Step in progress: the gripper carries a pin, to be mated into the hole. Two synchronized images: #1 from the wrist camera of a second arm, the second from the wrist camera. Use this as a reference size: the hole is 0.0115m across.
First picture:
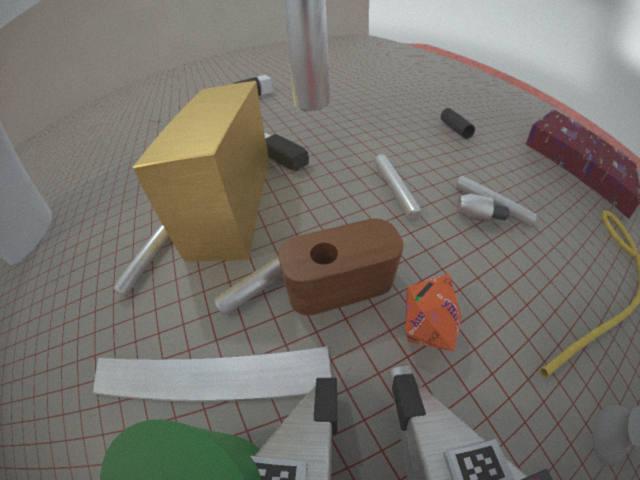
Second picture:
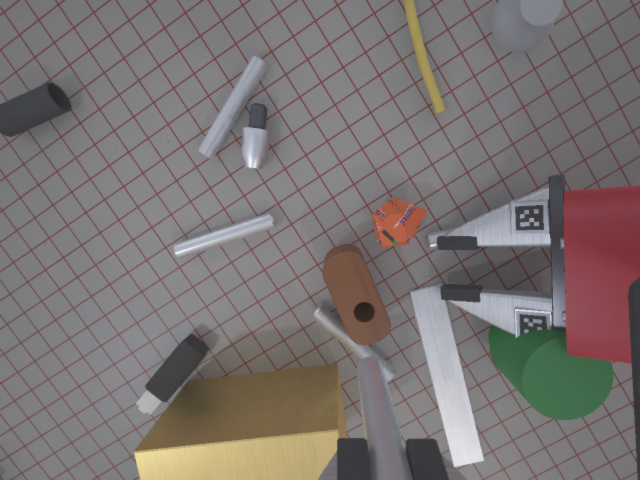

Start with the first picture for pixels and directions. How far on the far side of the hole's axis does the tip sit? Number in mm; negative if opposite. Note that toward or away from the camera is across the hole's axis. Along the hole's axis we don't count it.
2.7
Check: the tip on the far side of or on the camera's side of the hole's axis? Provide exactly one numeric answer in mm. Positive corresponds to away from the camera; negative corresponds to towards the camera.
2.7
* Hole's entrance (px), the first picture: [324, 253]
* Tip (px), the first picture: [312, 105]
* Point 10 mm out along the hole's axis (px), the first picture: [323, 236]
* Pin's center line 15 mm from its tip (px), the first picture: [308, 53]
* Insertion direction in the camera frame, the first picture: [0.04, 0.66, 0.75]
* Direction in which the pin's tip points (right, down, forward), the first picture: [0.05, 0.66, 0.75]
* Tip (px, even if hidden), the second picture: [369, 367]
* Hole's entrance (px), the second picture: [364, 312]
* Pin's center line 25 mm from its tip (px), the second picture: [376, 406]
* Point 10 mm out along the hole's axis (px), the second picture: [365, 318]
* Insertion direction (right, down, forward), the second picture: [0.04, -0.14, 0.99]
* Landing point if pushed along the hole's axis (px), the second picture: [359, 314]
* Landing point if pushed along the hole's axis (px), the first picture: [321, 248]
